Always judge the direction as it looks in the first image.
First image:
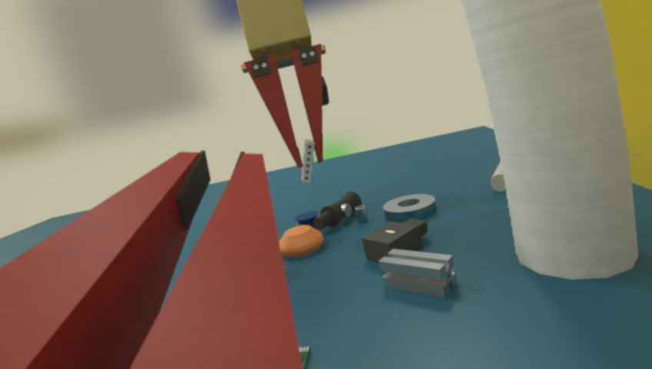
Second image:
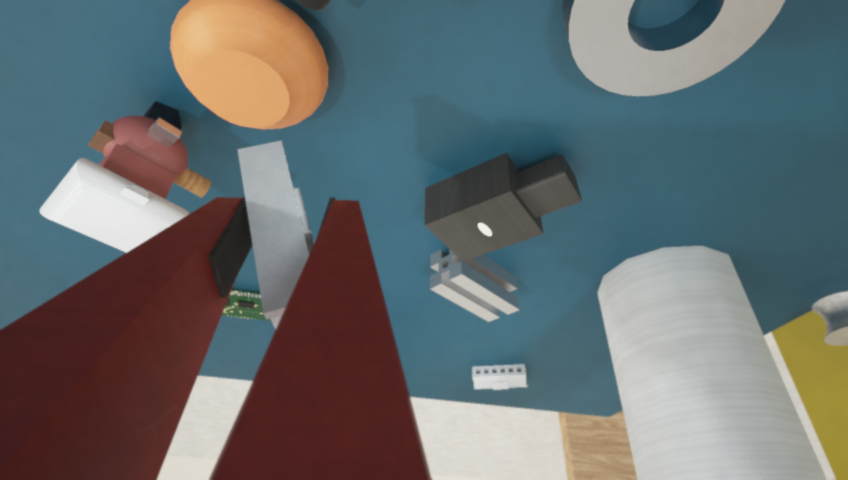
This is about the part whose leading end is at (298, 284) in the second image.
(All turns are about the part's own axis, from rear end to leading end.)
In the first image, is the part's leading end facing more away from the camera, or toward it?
toward

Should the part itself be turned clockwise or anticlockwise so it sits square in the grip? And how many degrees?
20° anticlockwise
